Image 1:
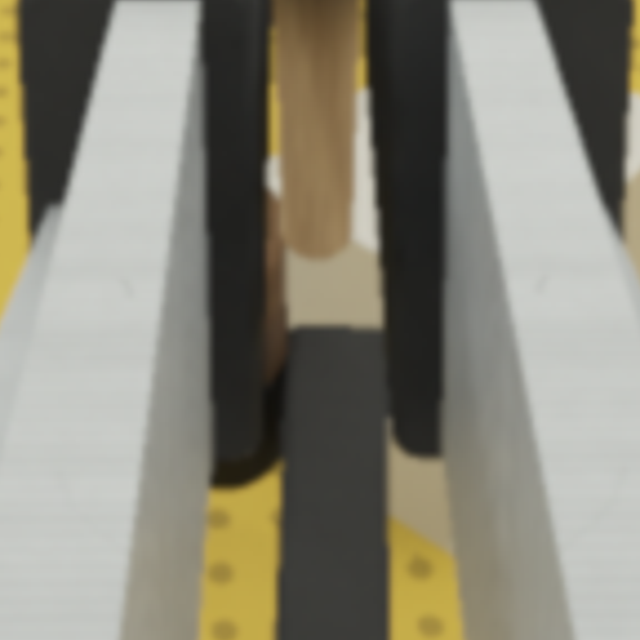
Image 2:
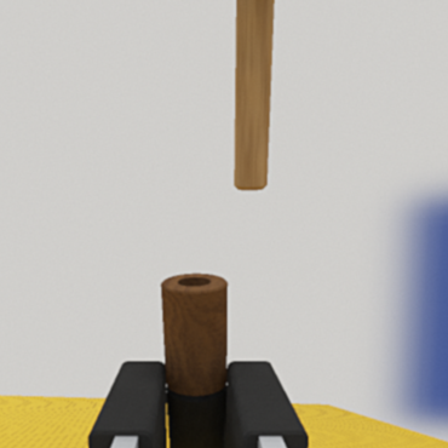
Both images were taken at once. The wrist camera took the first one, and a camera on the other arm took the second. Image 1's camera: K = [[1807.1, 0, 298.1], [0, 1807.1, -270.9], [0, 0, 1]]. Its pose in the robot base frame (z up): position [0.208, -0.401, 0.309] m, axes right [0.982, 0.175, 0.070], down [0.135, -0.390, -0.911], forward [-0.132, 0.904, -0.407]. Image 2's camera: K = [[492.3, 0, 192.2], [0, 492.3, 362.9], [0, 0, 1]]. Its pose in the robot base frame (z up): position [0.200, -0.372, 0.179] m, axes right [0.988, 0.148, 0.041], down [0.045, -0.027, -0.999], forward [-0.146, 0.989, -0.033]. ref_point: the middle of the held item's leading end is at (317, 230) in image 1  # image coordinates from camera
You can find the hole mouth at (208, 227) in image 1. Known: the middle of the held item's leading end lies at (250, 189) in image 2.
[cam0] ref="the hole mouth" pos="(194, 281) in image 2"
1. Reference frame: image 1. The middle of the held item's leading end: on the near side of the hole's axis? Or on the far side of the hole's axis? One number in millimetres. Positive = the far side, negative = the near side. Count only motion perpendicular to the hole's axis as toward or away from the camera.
-11.2
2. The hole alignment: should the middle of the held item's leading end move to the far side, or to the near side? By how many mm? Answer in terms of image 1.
far side, 11.2 mm
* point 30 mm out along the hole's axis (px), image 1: (193, 59)
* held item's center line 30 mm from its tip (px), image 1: (317, 31)
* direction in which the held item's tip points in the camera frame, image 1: [0.01, 0.68, 0.73]
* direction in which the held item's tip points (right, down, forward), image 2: [0.02, 0.91, 0.42]
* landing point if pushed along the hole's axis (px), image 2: (247, 294)
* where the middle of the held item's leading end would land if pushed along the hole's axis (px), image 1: (316, 333)
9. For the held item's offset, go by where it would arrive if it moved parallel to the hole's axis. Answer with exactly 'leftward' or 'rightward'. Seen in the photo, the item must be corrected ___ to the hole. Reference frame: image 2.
leftward
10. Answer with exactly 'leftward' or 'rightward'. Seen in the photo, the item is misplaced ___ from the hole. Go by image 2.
rightward
